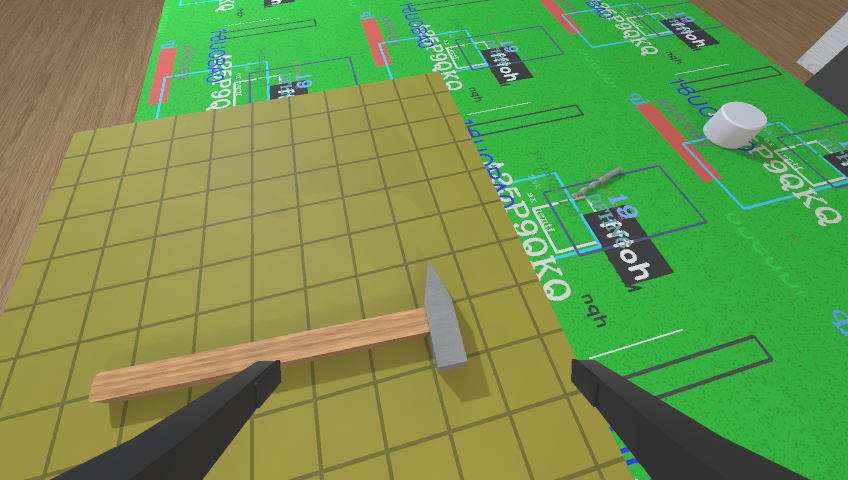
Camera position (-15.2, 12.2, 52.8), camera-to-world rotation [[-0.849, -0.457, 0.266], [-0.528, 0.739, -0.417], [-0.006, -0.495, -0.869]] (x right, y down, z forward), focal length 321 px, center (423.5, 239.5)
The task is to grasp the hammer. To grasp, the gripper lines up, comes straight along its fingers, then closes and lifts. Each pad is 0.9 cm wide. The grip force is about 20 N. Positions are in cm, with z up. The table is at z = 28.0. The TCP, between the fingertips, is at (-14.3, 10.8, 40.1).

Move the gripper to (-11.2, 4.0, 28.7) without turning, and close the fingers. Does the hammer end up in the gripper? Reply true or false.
true
